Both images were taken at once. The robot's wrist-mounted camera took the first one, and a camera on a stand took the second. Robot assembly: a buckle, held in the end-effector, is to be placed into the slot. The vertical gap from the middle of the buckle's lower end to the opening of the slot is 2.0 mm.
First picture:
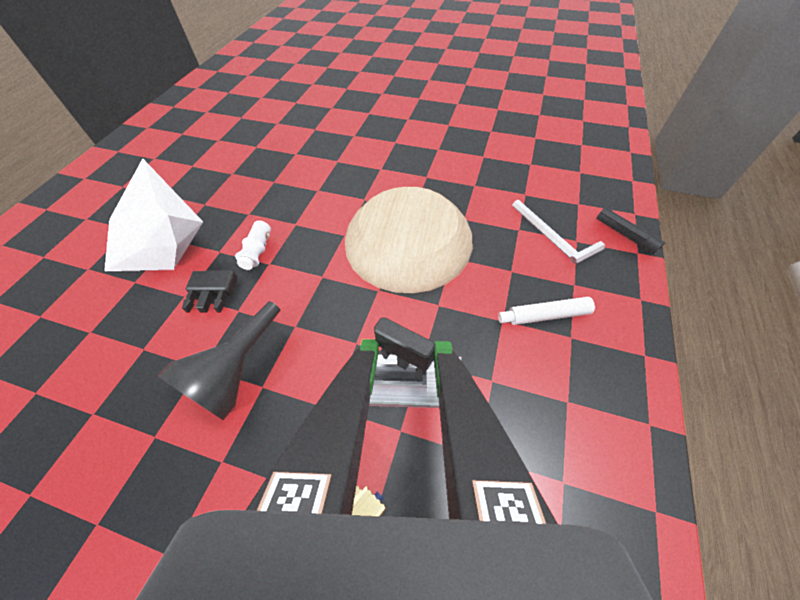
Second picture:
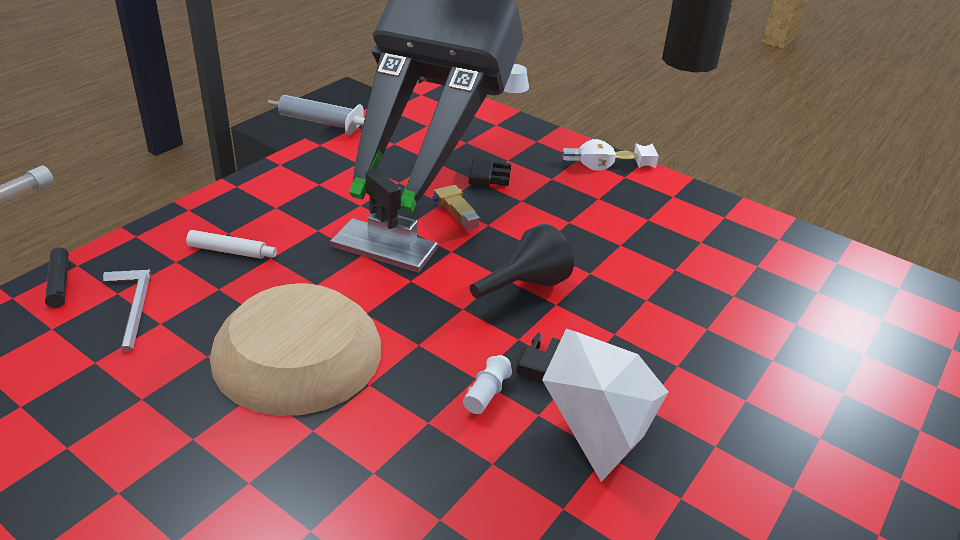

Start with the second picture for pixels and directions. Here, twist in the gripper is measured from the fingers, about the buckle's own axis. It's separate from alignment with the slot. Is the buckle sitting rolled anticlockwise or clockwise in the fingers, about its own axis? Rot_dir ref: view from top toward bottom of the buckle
Clockwise

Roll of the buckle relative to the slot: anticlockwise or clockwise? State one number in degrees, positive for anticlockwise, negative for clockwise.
-29
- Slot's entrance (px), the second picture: (392, 218)
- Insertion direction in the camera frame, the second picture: [-0.06, 0.79, 0.61]
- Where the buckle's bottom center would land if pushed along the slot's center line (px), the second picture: (383, 221)

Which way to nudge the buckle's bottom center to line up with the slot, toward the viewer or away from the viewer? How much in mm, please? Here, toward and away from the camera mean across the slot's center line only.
3.4 mm away

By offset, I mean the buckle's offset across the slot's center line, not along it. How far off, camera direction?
3.4 mm too close to the camera.
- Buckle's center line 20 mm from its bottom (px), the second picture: (383, 196)

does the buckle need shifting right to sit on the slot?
yes

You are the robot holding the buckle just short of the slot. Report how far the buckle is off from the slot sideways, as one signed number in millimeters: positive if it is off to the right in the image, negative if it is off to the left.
-6.4 mm
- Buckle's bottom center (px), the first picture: (404, 363)
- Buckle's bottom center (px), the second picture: (383, 219)
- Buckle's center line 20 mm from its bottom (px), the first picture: (404, 348)
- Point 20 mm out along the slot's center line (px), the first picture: (396, 359)
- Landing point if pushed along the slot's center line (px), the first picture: (404, 364)

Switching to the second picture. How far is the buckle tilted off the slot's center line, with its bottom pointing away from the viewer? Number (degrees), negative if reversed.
0
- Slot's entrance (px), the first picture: (397, 374)
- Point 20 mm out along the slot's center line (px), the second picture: (392, 196)
